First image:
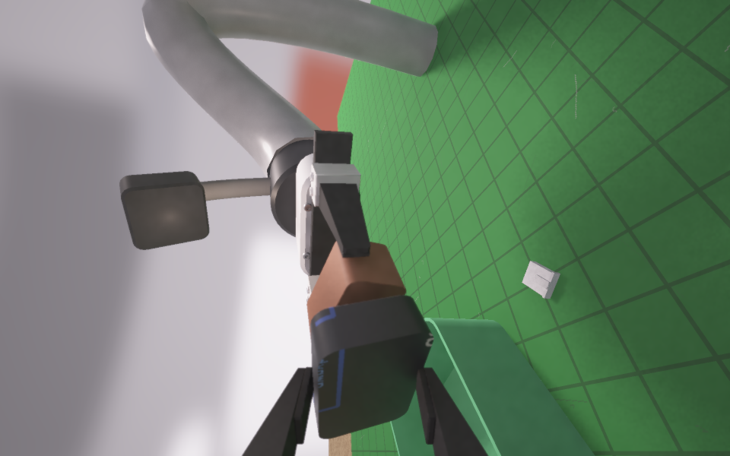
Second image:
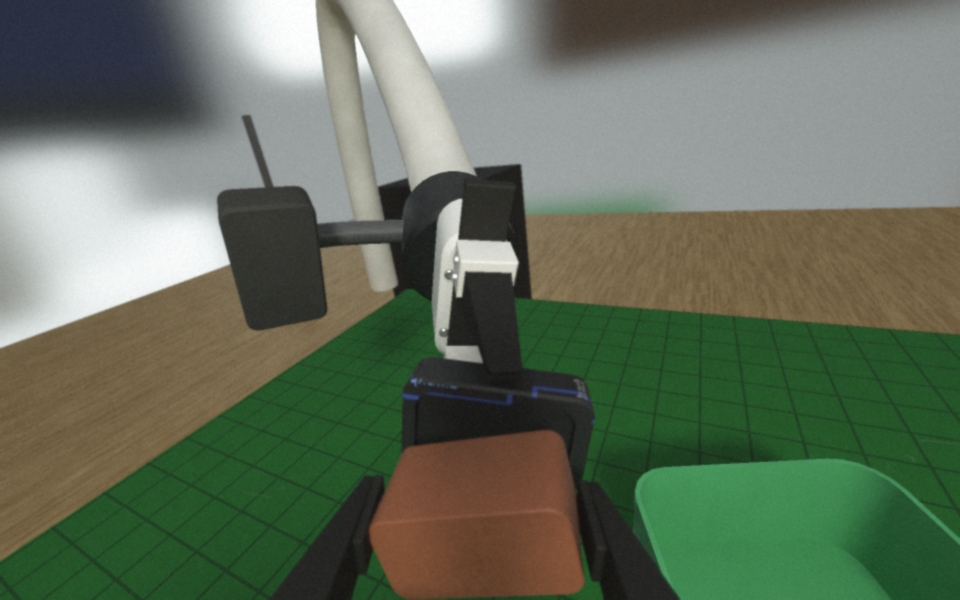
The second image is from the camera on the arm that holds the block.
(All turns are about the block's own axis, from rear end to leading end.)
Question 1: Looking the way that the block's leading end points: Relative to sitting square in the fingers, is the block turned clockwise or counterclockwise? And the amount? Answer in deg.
15.8 deg counterclockwise
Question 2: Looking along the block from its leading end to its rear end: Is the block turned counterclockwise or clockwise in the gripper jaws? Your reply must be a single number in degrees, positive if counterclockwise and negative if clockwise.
-15.8
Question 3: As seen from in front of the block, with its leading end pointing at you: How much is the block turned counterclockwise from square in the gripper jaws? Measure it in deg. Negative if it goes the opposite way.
-15.8
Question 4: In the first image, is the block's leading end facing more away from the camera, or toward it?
toward
